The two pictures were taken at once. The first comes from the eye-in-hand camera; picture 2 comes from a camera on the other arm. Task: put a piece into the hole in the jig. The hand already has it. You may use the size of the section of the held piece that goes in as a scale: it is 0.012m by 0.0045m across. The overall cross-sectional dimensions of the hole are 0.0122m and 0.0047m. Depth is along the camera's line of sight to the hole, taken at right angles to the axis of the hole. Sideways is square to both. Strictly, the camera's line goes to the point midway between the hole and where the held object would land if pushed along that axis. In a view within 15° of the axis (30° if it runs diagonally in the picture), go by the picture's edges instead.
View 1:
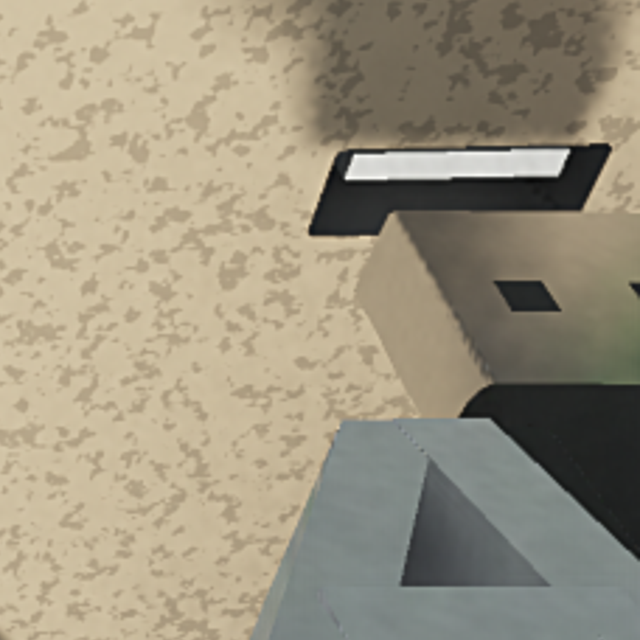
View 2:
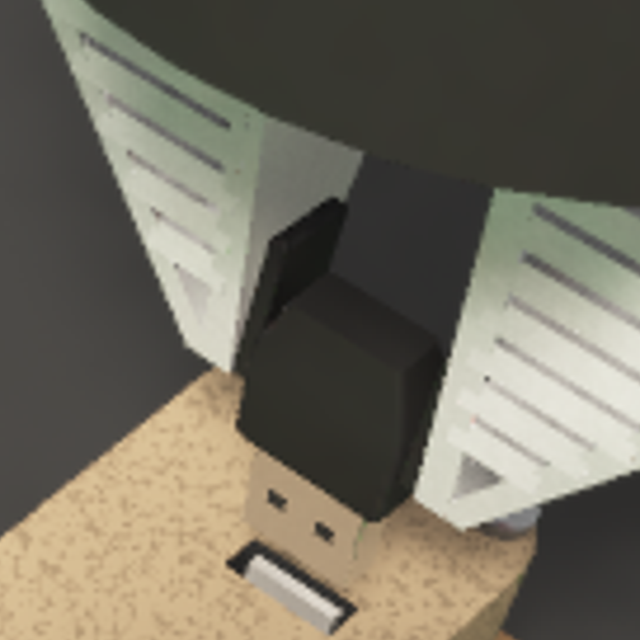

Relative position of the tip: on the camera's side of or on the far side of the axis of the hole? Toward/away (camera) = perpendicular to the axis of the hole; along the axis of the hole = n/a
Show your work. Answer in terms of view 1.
View 1: tip at [511, 251], hole at [456, 191]
View 2: tip at [305, 542], hole at [291, 586]
Let g be the gap along the axis, d the offset away from view 1's camera, and s the offset to the right in view 1
s ≈ 0.3 mm
In view 1 it looks 3.3 mm out along the axis: 0.69 g + 0.73 d = 3.3
In view 2 it looks 4.3 mm out along the axis: 0.65 g - 0.71 d + 0.26 s = 4.3
Solving: g = 5.6 mm, d = -0.8 mm
=> Camera's side

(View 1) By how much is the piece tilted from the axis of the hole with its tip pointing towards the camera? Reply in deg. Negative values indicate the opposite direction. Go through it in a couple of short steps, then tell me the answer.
Tip at [511, 251]
10 mm back along its center line: [616, 414]
If it were straight, that would be at [627, 405]
The difference has a component of 3.5 px away from the camera
At about 17.26 px/mm, that's 3.5 / 17.26 = 0.2 mm
Its back end leans asin(0.2 / 10) = 1° that way, so its tip points towards the camera
=> 1

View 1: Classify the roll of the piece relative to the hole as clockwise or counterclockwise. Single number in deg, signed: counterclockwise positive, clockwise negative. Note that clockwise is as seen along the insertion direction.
-1
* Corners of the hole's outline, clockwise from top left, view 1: [337, 149], [616, 143], [571, 231], [304, 237]
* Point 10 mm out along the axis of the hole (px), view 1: [559, 329]
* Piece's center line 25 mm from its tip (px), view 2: [355, 357]
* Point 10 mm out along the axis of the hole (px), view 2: [313, 517]
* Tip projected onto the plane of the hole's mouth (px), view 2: [293, 580]
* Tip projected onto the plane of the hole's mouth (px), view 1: [455, 177]

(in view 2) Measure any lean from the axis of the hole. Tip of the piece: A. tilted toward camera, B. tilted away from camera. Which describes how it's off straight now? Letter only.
B

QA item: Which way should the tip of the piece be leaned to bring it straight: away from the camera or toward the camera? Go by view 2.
The tip should be leaned 2° toward the camera.

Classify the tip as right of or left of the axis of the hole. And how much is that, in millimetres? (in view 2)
0.0 mm
